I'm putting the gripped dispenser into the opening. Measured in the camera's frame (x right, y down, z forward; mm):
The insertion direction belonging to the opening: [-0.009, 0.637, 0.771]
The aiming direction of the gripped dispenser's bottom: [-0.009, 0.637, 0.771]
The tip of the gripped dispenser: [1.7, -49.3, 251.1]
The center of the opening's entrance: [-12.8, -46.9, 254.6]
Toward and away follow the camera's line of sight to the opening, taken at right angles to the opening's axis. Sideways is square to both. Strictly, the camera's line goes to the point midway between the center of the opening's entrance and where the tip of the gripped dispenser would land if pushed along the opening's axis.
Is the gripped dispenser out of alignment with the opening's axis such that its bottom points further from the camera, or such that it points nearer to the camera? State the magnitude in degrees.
0°
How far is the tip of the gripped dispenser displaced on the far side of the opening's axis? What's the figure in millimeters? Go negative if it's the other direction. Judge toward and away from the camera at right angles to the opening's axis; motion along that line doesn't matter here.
-0.6
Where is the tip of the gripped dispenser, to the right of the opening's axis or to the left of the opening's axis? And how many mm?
Right, 14.5 mm
